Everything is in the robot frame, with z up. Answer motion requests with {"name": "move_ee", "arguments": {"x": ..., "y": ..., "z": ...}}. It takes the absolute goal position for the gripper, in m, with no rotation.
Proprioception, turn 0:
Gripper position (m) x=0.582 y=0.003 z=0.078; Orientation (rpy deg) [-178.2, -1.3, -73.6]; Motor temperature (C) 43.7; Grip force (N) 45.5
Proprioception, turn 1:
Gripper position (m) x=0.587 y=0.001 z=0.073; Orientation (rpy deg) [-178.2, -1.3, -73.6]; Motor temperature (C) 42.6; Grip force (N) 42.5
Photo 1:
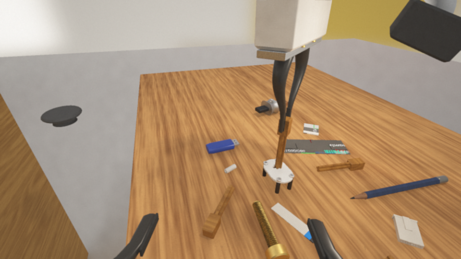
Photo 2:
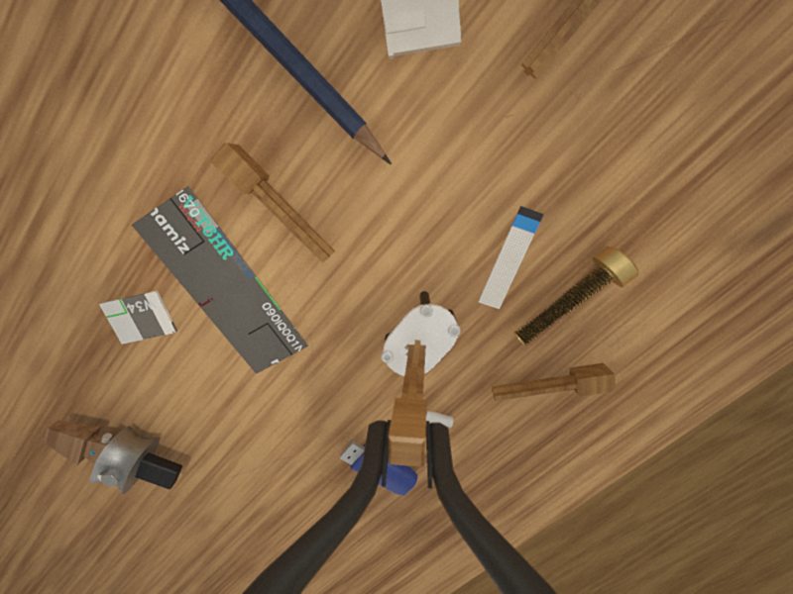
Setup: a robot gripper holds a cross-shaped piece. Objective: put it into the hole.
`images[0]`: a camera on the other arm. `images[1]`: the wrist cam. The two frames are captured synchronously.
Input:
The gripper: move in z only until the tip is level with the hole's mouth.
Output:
{"name": "move_ee", "arguments": {"x": 0.587, "y": 0.001, "z": 0.070}}
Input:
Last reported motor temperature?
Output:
42.6 C
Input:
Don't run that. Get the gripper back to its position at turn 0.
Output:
{"name": "move_ee", "arguments": {"x": 0.582, "y": 0.003, "z": 0.078}}
